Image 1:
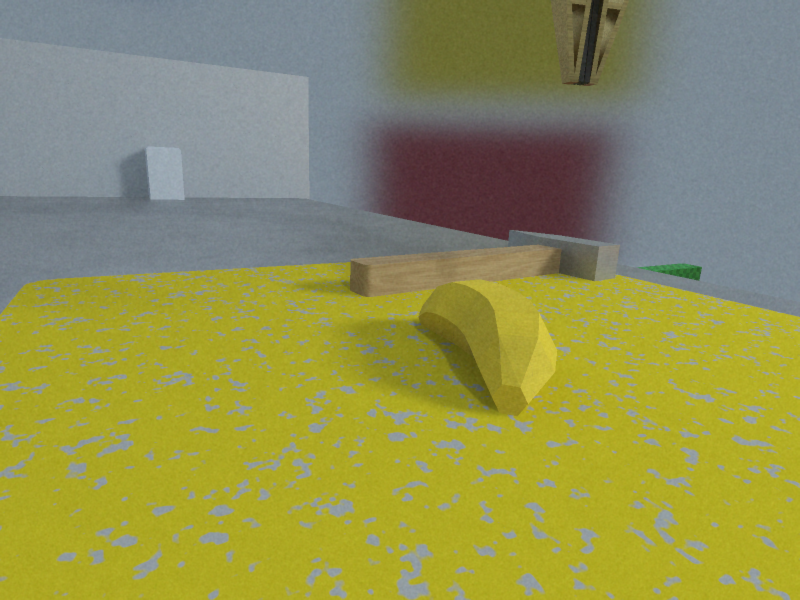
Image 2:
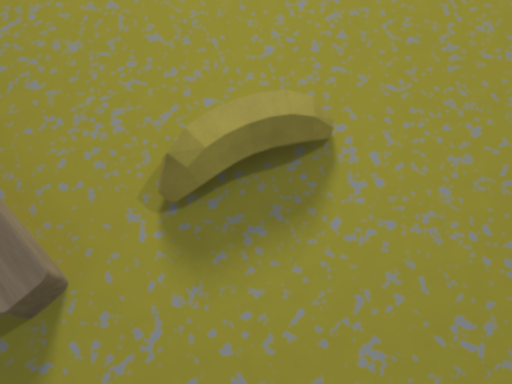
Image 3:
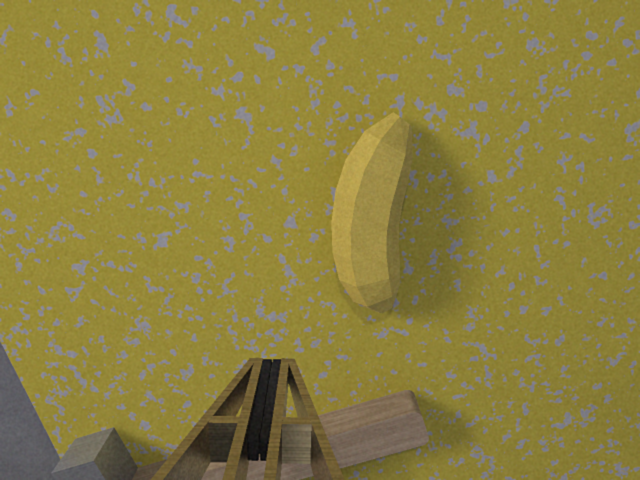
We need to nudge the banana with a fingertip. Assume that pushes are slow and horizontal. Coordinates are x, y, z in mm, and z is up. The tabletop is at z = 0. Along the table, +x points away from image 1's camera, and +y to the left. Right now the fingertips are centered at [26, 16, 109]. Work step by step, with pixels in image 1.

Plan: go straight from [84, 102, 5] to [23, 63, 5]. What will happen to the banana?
Center of mass: [487, 327]
Path: [368, 292] to [446, 327]
The line of the push goes through the center of mass.
That leaves almost no lever to turn it.
Answer: It slides along with almost no turn.
